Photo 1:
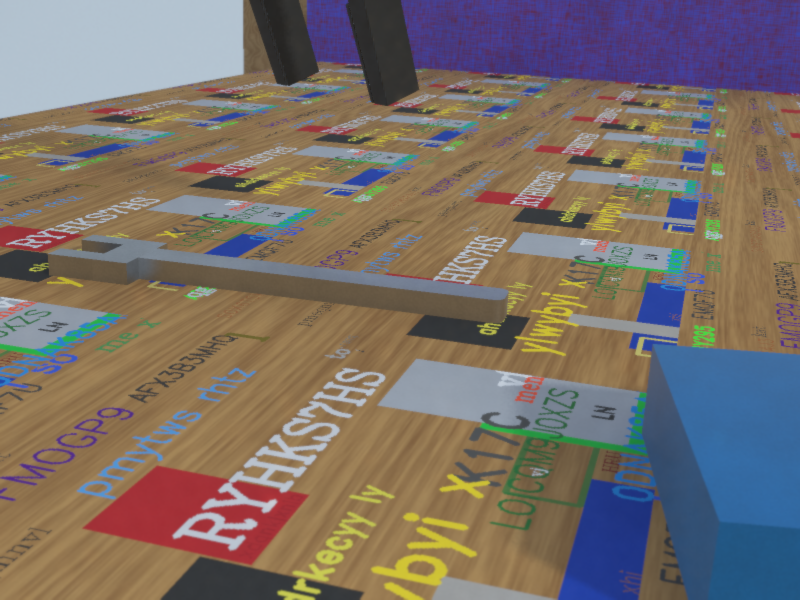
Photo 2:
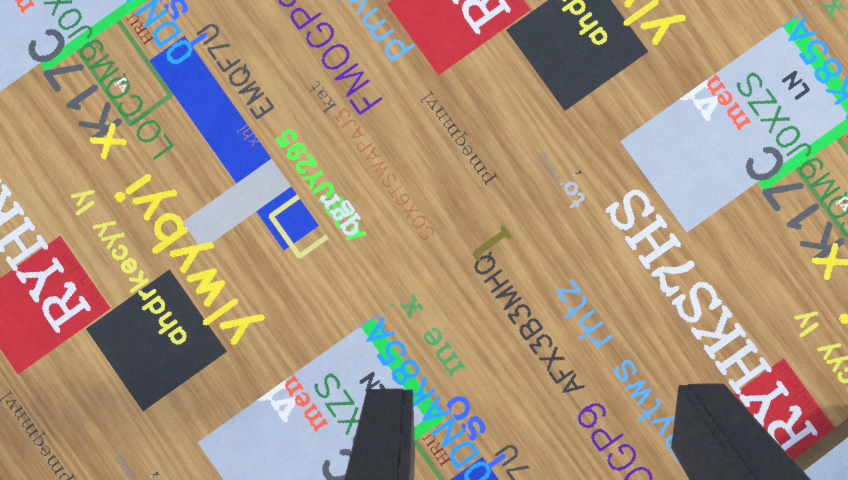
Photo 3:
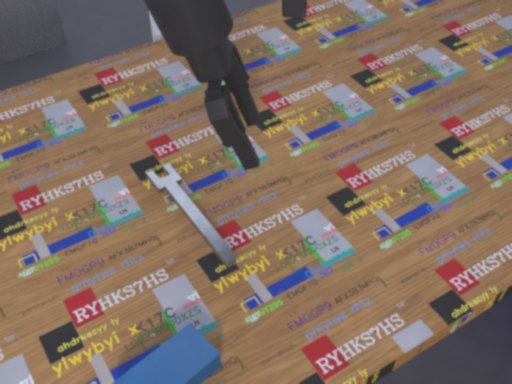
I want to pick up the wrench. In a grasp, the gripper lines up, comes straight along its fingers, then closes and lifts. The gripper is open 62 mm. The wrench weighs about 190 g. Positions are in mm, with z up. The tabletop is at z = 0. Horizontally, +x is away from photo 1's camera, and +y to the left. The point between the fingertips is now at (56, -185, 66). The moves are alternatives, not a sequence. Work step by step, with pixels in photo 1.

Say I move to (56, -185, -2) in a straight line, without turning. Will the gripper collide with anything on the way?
Path of the gripper's tip: (343, 86) to (340, 239)
Height above the table: 66 mm to -2 mm
After 64 mm, a finger hits the table at (381, 259).
Answer: Yes.

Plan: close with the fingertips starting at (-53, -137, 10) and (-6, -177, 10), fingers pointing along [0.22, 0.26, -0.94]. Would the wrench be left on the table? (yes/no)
Open fingertips: (186, 277) and (312, 247)
Their height above the table: 10 mm
Way in: clear.
The fingers overlap it by 2 mm from their tips.
They meet a corner or a slope.
That's too steep for friction to hold.
Answer: yes

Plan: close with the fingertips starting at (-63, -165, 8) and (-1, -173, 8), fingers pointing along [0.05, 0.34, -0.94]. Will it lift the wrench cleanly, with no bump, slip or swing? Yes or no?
Open fingertips: (263, 294) and (303, 248)
Their height above the table: 8 mm
Way in: clear.
The fingers overlap it by 4 mm from their tips.
Width at the pads: 14 mm
Once gripped, the pads press on it about 15° from head-on.
Weight: about 190 g
Center of mass: (257, 276)
The pads can hold that.
Answer: Yes
